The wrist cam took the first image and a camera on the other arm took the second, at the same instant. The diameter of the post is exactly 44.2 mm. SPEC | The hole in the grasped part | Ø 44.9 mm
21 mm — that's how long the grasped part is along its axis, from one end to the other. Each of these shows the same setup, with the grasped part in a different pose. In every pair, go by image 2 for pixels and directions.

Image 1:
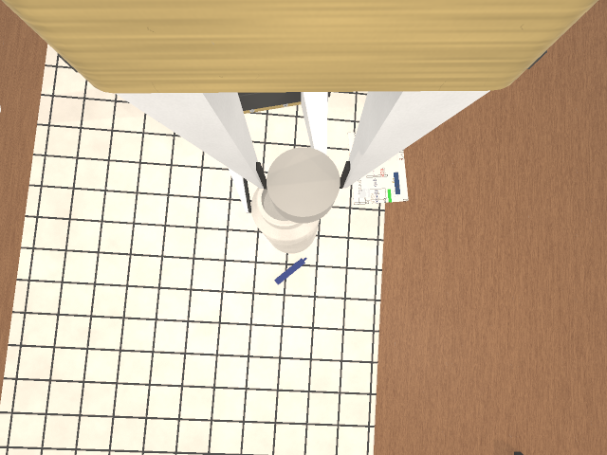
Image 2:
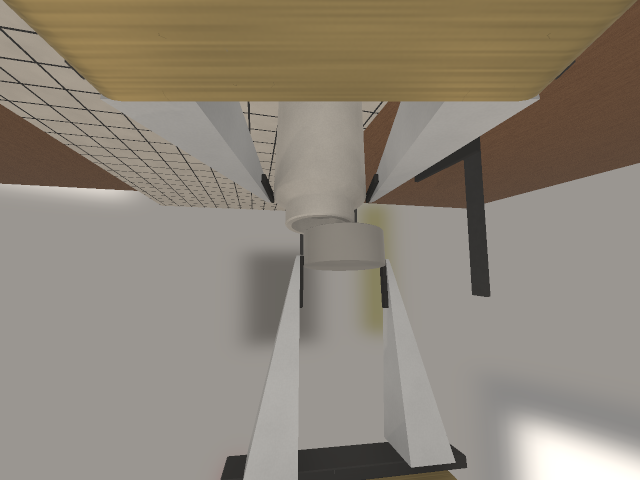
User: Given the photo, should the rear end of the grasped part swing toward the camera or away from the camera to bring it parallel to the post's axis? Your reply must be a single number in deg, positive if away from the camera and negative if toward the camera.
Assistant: -2
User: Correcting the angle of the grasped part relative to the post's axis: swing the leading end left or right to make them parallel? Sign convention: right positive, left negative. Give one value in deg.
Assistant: 0
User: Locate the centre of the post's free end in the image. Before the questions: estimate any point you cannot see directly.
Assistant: (319,226)
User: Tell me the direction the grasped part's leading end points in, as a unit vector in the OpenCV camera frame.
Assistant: [0.00, -0.97, 0.23]
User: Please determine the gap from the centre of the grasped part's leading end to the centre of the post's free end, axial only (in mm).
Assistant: 5 mm

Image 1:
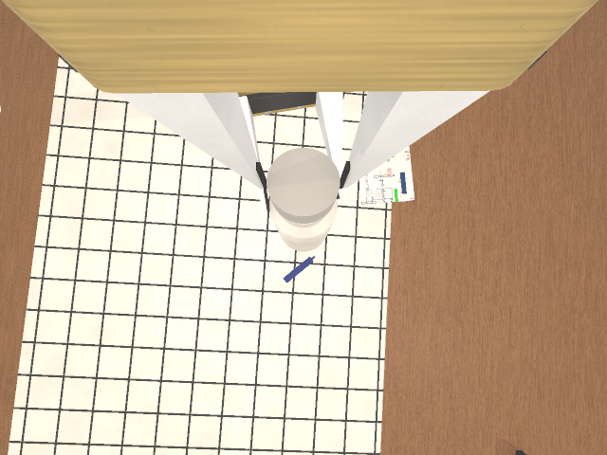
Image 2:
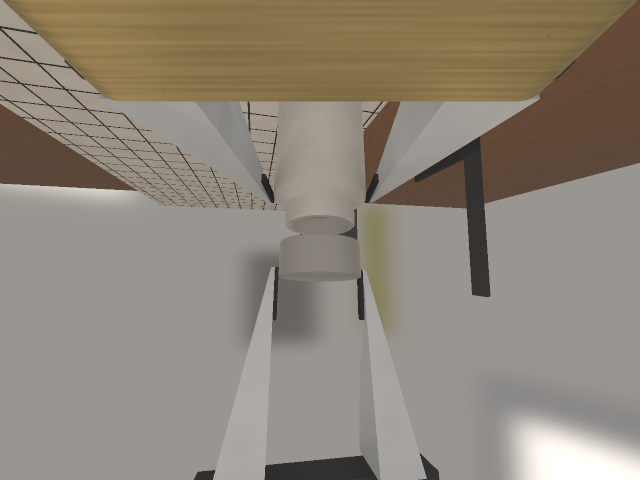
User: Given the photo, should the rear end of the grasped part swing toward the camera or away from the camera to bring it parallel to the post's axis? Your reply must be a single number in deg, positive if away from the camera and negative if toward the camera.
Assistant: 0
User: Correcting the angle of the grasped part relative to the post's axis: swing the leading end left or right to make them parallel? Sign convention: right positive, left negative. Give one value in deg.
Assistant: 0
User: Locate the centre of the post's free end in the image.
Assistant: (319,226)
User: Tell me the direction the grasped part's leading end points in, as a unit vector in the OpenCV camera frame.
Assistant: [0.00, -0.97, 0.26]
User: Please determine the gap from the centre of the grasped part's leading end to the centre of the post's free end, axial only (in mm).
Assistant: 12 mm

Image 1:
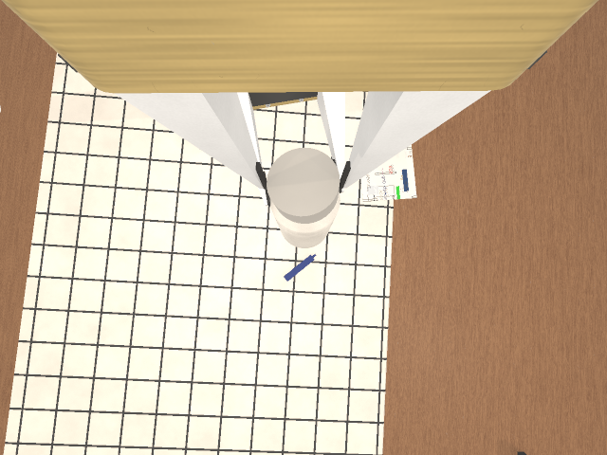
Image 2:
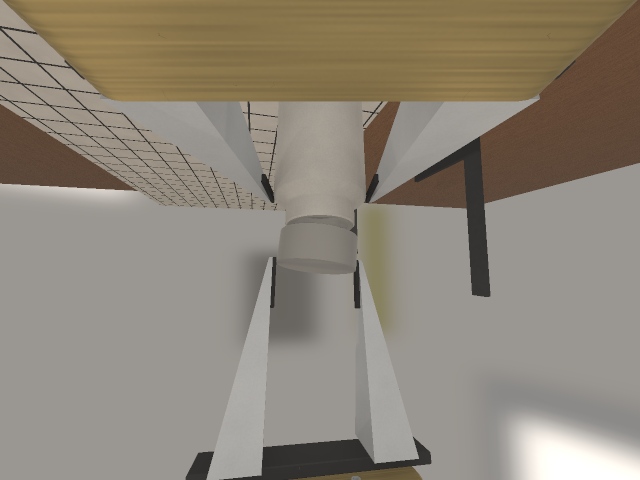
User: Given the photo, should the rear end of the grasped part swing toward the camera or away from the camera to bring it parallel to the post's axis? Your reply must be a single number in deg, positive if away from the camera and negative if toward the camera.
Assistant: 1
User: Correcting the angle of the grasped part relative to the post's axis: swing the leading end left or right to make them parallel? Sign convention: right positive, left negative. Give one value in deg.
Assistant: -5
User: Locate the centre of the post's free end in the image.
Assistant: (319,226)
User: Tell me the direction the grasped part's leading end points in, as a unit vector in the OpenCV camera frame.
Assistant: [0.10, -0.96, 0.28]
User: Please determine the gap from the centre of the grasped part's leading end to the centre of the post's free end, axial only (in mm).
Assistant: 5 mm

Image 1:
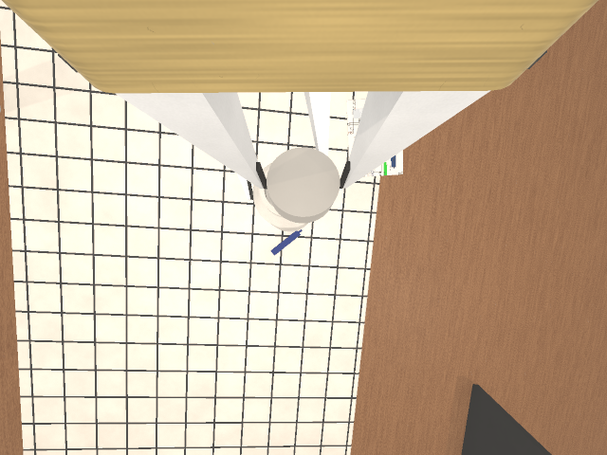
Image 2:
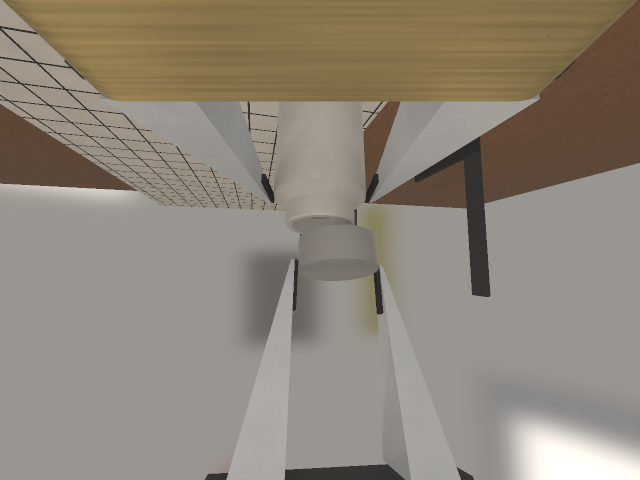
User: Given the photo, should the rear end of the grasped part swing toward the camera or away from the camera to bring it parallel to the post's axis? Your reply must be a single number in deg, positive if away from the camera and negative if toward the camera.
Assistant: 8
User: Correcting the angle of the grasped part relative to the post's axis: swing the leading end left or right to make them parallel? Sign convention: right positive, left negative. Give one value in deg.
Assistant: 2
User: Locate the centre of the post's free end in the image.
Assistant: (319,226)
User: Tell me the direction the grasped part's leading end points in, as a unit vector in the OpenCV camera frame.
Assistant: [-0.02, -0.92, 0.39]
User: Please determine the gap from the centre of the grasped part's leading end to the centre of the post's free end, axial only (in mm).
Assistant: 8 mm
